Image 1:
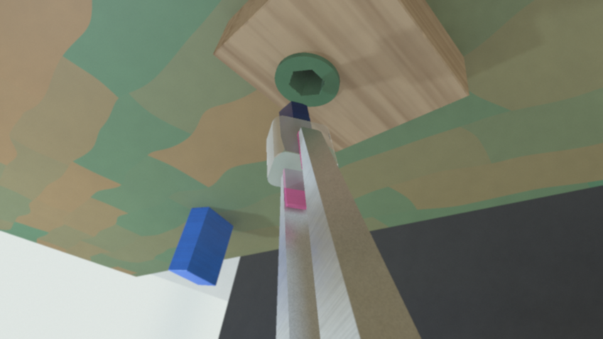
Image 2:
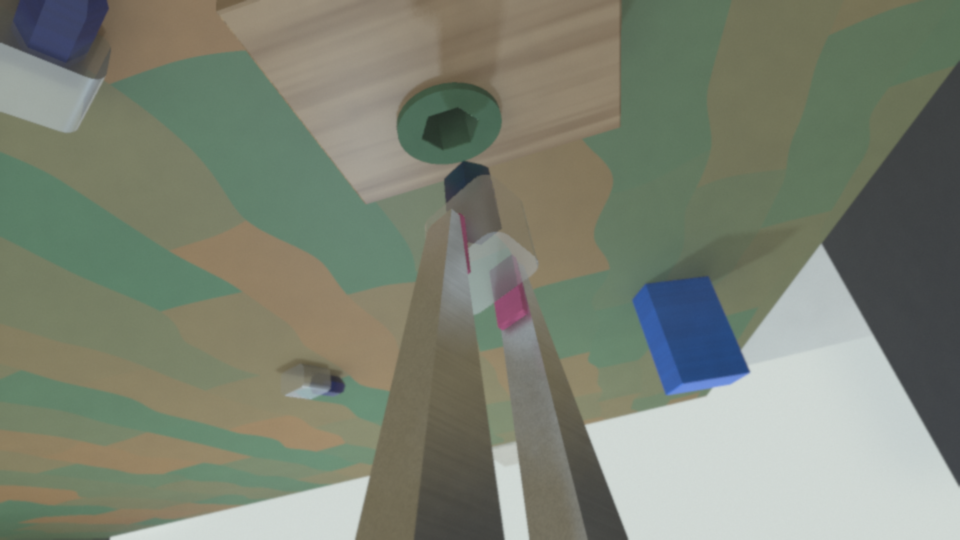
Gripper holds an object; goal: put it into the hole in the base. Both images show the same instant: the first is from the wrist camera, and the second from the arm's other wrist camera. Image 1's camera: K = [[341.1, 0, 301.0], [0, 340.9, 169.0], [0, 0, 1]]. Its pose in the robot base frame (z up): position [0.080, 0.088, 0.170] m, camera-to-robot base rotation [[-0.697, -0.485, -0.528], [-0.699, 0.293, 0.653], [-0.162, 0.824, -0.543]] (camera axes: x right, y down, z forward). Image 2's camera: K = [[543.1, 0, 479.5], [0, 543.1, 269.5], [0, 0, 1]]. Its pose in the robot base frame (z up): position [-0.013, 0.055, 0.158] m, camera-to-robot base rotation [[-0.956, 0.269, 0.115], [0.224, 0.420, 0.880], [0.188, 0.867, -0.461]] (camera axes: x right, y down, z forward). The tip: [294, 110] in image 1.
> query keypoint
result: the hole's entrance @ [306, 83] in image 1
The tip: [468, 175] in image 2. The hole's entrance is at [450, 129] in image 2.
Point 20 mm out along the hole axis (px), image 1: [300, 111]
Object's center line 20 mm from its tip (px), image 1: [297, 132]
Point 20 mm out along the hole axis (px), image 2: [460, 177]
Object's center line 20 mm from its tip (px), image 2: [473, 210]
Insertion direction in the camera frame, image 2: [-0.19, -0.87, 0.46]
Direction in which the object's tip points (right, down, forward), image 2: [-0.09, -0.66, 0.74]
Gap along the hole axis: 13.9 mm
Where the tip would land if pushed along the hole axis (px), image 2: [460, 143]
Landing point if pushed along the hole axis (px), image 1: [298, 91]
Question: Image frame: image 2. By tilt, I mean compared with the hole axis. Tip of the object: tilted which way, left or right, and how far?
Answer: 2.8° to the right
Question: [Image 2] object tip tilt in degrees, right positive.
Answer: 2.8
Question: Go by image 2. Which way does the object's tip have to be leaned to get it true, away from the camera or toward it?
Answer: Toward
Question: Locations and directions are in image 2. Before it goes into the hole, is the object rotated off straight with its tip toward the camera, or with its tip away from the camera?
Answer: It's rotated with its tip away from the camera.
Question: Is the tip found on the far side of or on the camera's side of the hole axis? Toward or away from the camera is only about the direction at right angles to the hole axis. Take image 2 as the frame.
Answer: Far side
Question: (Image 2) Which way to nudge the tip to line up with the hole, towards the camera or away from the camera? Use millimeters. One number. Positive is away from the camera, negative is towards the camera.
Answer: -7.6
